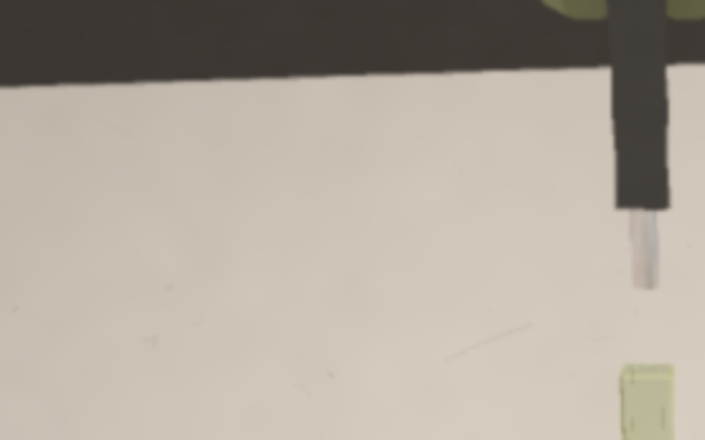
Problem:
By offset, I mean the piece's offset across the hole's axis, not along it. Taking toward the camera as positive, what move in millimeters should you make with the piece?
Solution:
4.5 mm
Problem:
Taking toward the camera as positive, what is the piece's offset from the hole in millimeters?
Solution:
-4.5 mm
